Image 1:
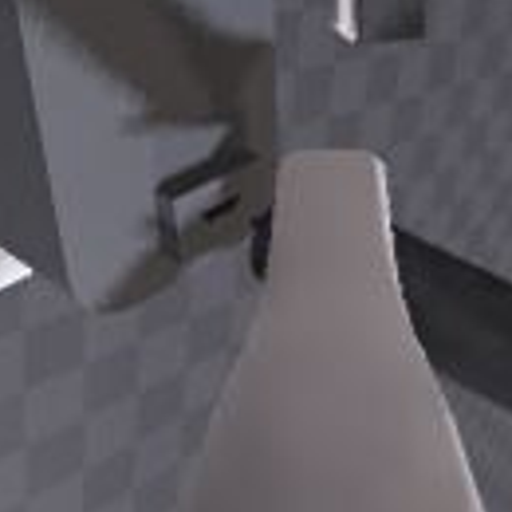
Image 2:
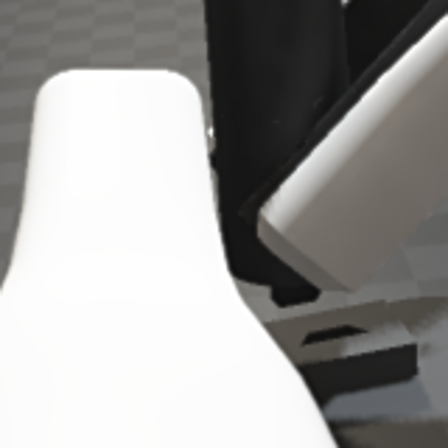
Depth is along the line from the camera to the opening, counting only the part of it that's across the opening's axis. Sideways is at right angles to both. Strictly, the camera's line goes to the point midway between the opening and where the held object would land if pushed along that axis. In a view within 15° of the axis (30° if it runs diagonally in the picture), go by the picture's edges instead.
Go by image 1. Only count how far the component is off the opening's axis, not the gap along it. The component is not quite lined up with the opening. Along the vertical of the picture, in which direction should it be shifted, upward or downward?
Downward
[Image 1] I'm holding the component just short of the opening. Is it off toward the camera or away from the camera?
It's off away from the camera.
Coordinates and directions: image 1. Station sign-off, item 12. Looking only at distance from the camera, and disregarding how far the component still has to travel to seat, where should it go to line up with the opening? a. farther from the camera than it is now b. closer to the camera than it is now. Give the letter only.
b
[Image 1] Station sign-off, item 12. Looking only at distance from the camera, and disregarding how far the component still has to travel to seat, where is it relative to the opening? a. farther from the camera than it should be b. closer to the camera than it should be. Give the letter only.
a
